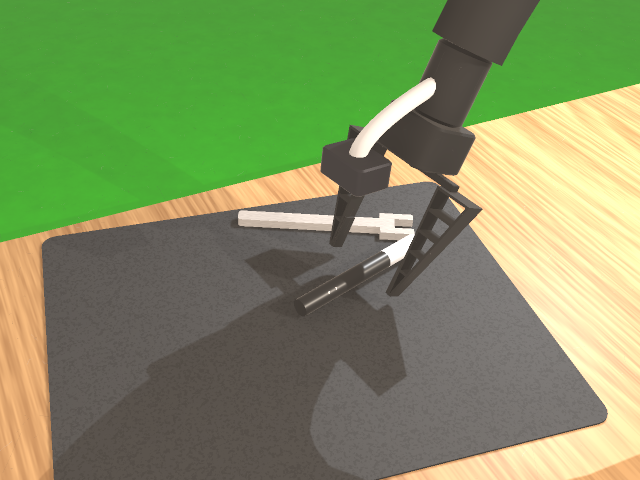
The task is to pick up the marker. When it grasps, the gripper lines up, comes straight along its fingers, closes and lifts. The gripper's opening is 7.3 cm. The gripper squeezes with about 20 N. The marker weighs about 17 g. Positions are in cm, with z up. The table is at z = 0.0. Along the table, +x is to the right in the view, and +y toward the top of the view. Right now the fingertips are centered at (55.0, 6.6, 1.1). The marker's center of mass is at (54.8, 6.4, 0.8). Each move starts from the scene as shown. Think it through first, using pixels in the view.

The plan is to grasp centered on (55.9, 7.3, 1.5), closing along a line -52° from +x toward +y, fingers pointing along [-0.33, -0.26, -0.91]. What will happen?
Open fingertips: (346, 238) and (400, 282)
Their height above the table: 1.5 cm
Way in: clear.
The fingers overlap it by 0.3 cm from their tips.
They meet a corner or a slope.
That's too steep for friction to hold.
Answer: It slips out of the fingers as they lift.

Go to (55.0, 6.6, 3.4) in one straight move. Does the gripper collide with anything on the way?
Path of the gripper's tip: (362, 269) to (364, 248)
Height above the table: 1.1 cm to 3.4 cm
Nothing is in the way.
Answer: No

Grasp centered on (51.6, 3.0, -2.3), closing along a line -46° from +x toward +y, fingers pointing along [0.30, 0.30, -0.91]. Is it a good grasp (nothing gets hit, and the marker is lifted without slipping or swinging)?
Open fingertips: (294, 302) and (353, 346)
Their height above the table: -2.3 cm
Way in: a finger hits the table at (279, 290).
Answer: No.

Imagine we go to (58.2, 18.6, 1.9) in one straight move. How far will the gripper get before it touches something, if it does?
Path of the gripper's tip: (362, 269) to (390, 185)
Height above the table: 1.1 cm to 1.9 cm
After 5.5 cm, a finger hits the marker at (405, 249).
Answer: About 5.5 cm

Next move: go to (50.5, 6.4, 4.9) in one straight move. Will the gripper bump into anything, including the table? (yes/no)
Path of the gripper's tip: (362, 269) to (313, 234)
Height above the table: 1.1 cm to 4.9 cm
Nothing is in the way.
Answer: no

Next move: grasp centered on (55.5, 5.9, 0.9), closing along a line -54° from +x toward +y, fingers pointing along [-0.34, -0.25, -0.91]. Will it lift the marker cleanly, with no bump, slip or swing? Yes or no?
Open fingertips: (343, 253) and (395, 298)
Their height above the table: 0.9 cm
Way in: clear.
The fingers overlap it by 1.0 cm from their tips.
Width at the pads: 1.5 cm
Once gripped, the pads press on it head-on.
Weight: about 17 g
Center of mass: (360, 272)
The pads can hold that.
Answer: Yes
